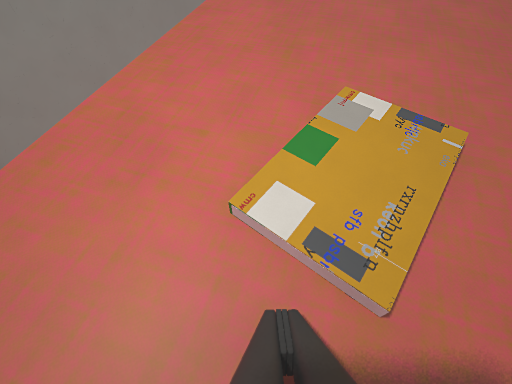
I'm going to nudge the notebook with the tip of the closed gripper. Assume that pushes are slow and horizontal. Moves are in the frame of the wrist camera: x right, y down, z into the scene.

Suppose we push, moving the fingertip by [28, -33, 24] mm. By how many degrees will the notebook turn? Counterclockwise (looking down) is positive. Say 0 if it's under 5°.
0
